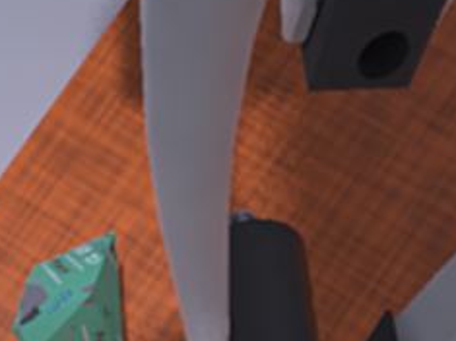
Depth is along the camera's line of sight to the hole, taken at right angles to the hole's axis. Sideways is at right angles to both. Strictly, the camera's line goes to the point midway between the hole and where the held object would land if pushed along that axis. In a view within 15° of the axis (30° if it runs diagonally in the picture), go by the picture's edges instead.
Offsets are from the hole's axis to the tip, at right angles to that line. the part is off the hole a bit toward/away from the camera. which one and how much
away, 12 mm
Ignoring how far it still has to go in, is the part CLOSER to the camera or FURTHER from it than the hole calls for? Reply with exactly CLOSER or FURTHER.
FURTHER
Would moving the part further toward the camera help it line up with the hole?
Yes
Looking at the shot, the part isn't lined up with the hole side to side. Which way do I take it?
Right
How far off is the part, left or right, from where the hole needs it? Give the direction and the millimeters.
31 mm left
